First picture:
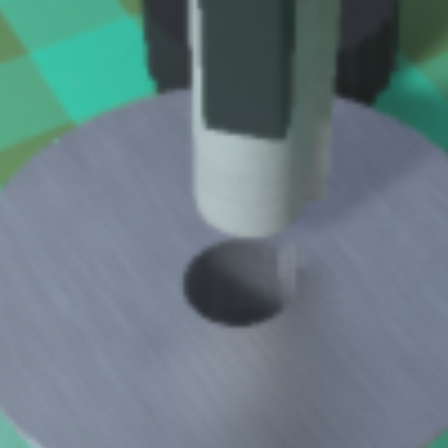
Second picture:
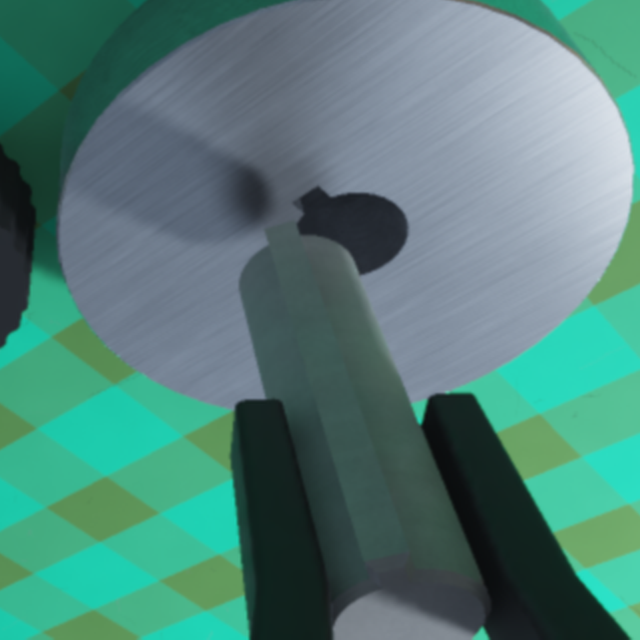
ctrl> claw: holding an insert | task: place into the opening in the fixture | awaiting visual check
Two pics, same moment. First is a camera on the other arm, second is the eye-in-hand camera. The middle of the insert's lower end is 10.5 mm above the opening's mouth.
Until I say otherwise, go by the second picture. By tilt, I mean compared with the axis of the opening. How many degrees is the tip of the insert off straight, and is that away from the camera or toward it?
2°, away from the camera

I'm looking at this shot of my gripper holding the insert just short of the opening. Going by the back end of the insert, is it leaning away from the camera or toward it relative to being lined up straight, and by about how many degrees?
Toward the camera, 2°

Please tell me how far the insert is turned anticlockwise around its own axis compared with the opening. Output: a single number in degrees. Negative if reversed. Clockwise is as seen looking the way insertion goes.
-24

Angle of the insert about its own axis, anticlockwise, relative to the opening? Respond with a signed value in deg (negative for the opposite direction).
-24

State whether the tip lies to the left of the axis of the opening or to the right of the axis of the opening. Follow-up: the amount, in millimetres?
Left, 10.7 mm

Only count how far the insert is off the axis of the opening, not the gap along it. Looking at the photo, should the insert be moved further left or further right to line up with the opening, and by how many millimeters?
Further right, 10.7 mm

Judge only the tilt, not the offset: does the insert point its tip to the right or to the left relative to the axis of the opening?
Left
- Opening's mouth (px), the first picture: (239, 282)
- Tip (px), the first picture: (251, 197)
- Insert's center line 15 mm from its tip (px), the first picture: (251, 141)
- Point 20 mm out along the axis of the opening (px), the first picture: (235, 205)
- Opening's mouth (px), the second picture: (349, 236)
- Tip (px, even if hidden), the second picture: (295, 276)
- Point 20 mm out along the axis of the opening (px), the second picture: (373, 317)
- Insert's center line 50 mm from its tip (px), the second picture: (377, 530)
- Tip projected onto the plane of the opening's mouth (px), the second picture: (287, 236)
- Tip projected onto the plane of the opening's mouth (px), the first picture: (252, 236)
